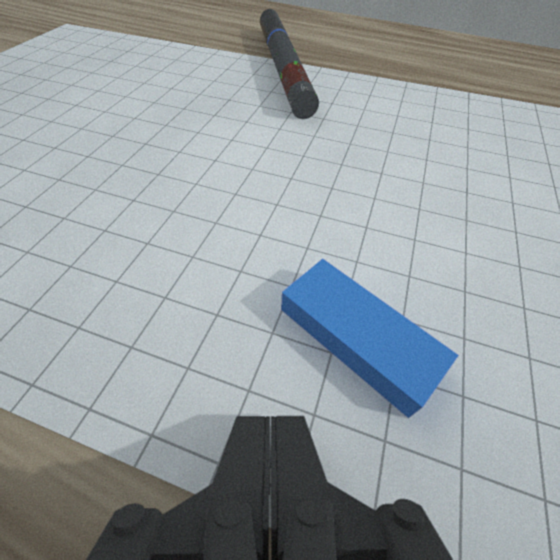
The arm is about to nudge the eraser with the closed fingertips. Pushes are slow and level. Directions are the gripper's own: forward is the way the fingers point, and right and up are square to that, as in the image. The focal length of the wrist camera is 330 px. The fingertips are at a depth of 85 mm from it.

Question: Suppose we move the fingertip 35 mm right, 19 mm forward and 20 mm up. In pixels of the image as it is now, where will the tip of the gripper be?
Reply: (383, 337)

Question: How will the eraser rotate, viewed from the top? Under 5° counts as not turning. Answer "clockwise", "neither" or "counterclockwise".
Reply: counterclockwise
